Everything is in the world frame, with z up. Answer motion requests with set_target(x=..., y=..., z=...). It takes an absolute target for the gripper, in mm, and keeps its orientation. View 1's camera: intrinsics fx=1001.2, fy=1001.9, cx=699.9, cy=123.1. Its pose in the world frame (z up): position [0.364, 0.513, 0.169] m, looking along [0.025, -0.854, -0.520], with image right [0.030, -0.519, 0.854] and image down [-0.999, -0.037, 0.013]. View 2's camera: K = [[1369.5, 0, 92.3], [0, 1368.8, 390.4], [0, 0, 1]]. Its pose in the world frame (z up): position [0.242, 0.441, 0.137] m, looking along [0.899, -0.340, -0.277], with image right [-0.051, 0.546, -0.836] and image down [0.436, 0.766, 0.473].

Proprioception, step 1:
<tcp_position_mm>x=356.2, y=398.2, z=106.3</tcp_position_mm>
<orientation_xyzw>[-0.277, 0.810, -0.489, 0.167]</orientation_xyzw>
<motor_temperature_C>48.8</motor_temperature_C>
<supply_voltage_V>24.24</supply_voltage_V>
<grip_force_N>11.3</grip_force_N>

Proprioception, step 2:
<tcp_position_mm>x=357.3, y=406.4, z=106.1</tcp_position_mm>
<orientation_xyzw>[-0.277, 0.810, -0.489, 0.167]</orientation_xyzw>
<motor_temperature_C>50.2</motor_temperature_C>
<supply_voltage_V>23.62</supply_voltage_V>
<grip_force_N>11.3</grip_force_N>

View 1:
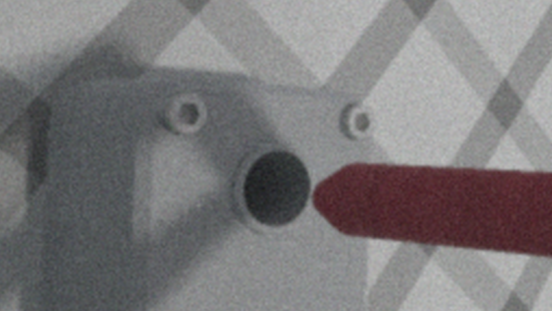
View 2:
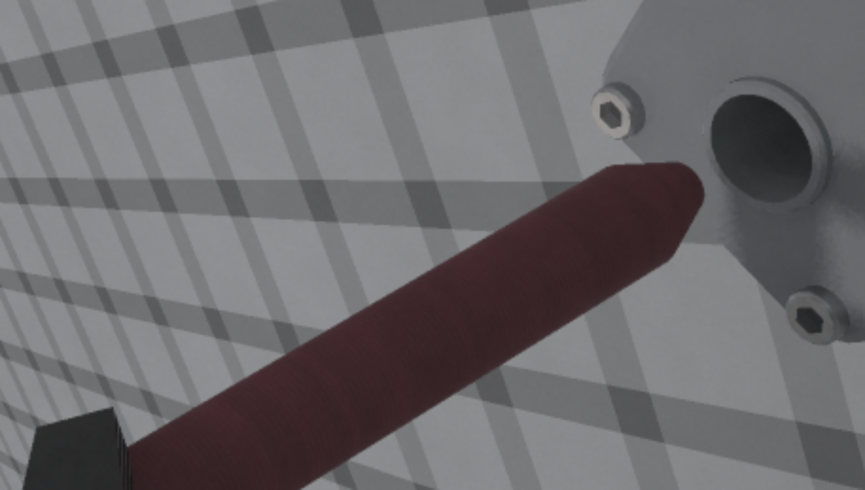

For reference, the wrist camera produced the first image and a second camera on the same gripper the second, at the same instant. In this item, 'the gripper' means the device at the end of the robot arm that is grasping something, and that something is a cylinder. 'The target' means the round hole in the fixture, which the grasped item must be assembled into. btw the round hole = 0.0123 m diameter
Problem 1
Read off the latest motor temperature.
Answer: 50.2 C

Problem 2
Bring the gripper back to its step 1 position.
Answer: set_target(x=356.2, y=398.2, z=106.3)
